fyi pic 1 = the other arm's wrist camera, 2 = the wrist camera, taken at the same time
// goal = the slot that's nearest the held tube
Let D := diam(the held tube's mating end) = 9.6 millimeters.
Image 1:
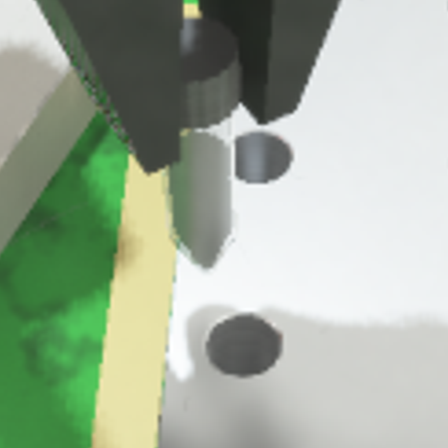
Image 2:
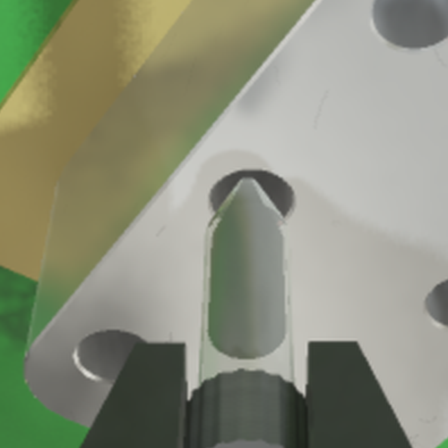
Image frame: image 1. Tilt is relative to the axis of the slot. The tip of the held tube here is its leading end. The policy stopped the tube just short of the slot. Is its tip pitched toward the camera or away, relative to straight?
Its tip is pitched toward the camera.
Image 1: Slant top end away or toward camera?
toward
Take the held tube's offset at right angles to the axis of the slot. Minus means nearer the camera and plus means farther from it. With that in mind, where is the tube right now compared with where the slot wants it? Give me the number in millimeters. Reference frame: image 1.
+8 mm
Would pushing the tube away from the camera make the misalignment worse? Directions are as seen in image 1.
Yes
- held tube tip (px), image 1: [206, 268]
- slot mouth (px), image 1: [243, 343]
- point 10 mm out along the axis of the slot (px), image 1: [242, 301]
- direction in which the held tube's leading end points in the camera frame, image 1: [0.03, 0.64, 0.77]
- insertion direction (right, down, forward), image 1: [0.01, 0.61, 0.79]
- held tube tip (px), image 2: [247, 185]
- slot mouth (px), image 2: [251, 202]
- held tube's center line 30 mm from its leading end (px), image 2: [246, 384]
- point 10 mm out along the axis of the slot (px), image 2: [251, 259]
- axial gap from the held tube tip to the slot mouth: 7 mm
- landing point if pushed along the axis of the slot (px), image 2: [248, 145]
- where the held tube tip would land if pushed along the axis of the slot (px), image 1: [207, 298]
